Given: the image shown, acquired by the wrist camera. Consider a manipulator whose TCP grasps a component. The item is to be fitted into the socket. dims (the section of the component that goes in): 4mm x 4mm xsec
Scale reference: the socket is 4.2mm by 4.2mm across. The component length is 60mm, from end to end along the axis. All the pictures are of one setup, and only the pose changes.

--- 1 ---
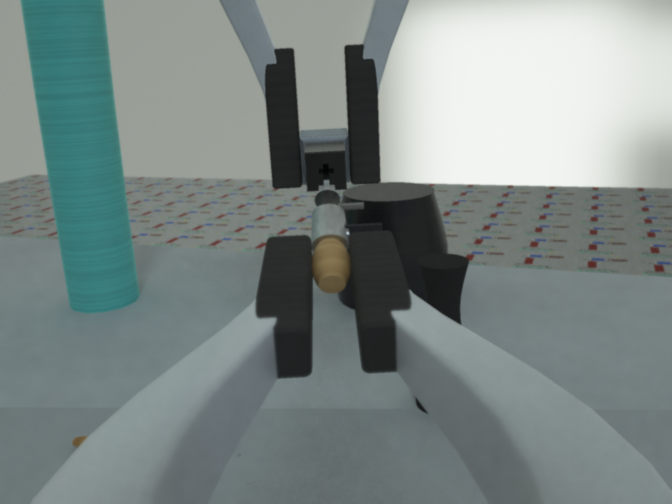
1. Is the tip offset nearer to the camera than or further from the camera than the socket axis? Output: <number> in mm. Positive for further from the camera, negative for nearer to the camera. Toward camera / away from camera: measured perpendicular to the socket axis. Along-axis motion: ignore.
0.0

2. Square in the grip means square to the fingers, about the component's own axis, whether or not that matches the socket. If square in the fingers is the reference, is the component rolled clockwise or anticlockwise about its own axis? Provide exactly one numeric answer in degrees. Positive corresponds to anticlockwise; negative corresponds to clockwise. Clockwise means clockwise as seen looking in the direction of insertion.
0

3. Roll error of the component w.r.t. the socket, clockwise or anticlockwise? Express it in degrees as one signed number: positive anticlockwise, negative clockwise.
0

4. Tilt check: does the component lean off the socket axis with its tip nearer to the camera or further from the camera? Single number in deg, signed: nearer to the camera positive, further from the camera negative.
0
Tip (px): (326, 187)
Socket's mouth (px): (325, 171)
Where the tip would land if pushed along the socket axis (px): (325, 171)
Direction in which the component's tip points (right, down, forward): [-0.03, -0.37, 0.93]
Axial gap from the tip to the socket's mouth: 15.5 mm

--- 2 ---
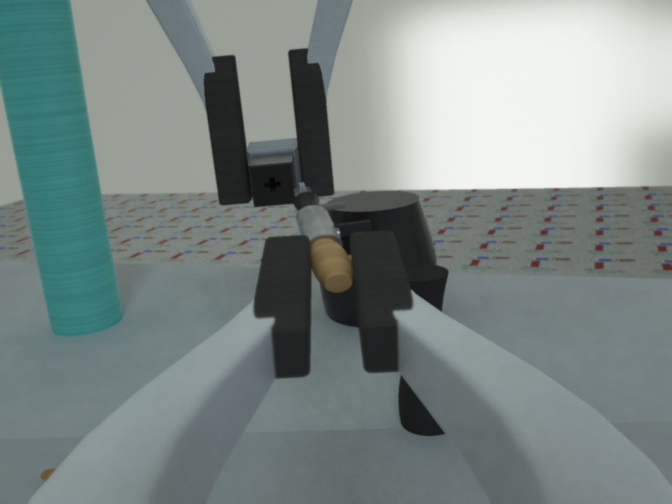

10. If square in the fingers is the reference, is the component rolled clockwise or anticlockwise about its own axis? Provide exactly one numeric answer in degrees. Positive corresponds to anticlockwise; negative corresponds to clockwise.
2

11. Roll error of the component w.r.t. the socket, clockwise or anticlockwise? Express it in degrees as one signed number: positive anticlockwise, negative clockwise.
0
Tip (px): (301, 190)
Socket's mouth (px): (272, 185)
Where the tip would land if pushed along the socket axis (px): (302, 187)
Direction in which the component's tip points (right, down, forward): [-0.15, -0.36, 0.92]
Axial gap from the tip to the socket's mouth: 2.4 mm

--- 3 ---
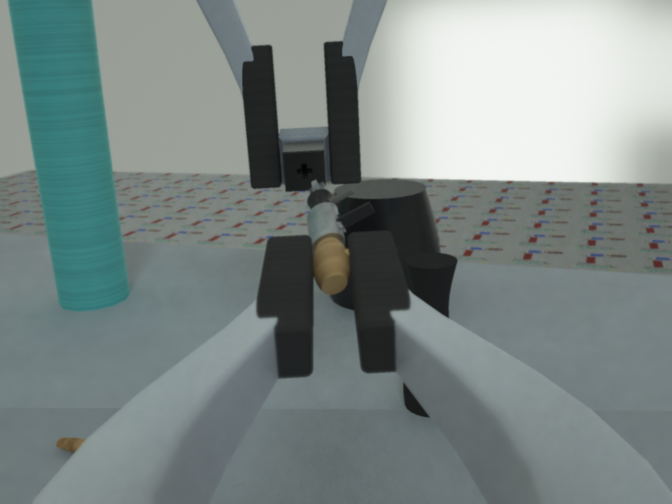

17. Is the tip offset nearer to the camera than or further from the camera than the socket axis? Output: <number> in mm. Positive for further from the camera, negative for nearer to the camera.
0.7

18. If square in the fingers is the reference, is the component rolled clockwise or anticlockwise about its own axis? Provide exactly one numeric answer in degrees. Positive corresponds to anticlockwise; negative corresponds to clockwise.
25

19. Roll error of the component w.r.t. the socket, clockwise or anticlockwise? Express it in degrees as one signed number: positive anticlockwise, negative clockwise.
25

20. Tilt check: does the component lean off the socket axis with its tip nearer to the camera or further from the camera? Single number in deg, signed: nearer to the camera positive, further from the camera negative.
0
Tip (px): (317, 187)
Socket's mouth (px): (304, 171)
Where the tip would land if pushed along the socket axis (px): (317, 174)
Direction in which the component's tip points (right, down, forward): [-0.08, -0.37, 0.92]
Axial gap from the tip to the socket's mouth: 11.8 mm

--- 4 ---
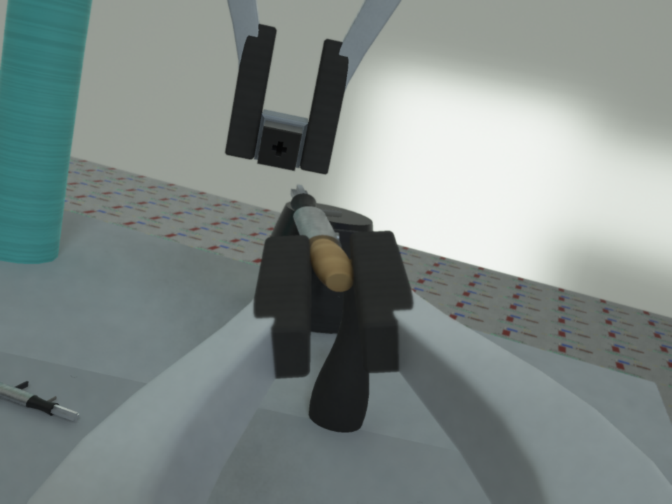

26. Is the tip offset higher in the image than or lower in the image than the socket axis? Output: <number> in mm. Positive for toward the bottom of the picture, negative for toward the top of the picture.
6.3

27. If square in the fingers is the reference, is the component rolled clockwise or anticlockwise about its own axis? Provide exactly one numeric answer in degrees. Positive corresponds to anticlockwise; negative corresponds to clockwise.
-12

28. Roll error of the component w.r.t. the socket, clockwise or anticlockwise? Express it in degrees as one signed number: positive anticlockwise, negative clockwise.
3

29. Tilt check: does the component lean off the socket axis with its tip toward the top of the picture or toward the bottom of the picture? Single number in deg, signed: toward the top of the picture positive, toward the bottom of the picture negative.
2
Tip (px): (298, 192)
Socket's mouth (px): (279, 148)
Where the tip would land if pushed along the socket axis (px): (299, 170)
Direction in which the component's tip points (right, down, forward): [-0.17, -0.35, 0.92]

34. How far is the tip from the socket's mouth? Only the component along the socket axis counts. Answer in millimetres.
Can't tell exactly from nearly end-on: probably 10 to 31 mm. A look from the side would help.
